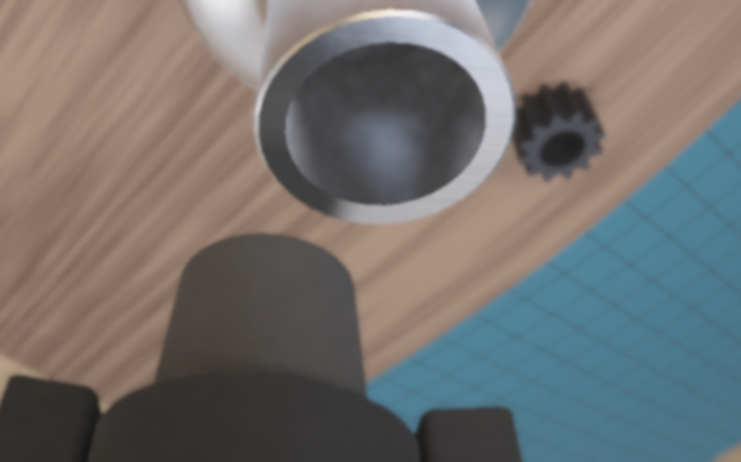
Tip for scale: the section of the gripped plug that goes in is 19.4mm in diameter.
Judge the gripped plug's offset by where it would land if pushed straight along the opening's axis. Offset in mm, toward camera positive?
-15.3 mm

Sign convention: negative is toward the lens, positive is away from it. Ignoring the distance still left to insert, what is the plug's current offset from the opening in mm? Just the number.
15.3

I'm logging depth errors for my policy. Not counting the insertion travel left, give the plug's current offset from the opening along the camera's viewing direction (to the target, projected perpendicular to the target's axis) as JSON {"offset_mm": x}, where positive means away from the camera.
{"offset_mm": 15.3}

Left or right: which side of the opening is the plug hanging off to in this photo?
left
